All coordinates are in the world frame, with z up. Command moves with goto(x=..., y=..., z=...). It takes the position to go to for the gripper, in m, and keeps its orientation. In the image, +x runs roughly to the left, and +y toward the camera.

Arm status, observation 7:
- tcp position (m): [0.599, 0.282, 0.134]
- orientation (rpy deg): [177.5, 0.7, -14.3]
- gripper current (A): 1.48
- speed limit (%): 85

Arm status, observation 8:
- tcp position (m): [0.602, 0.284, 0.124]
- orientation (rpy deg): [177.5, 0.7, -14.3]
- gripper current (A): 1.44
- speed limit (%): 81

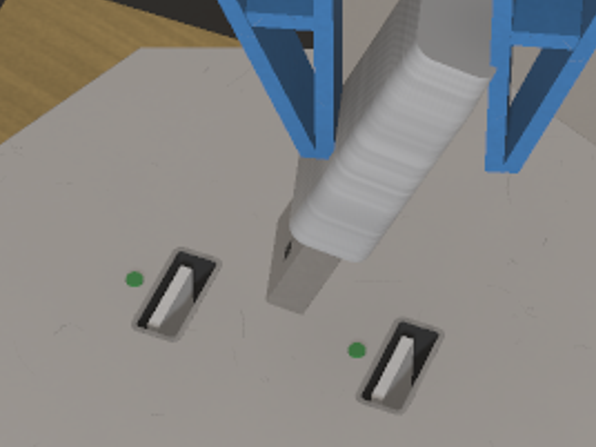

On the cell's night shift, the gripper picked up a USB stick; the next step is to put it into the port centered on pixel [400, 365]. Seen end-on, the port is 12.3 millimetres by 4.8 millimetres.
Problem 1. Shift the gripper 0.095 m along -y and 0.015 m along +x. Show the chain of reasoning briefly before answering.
Now at [0.602, 0.284, 0.124]
Move by [0.015, -0.095, 0.000]
x: 0.602 + 0.015 = 0.617
y: 0.284 - 0.095 = 0.189
z: 0.124 + 0.000 = 0.124
Answer: goto(x=0.617, y=0.189, z=0.124)
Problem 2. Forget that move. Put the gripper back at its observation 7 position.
goto(x=0.599, y=0.282, z=0.134)
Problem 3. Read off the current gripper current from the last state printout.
1.44 A
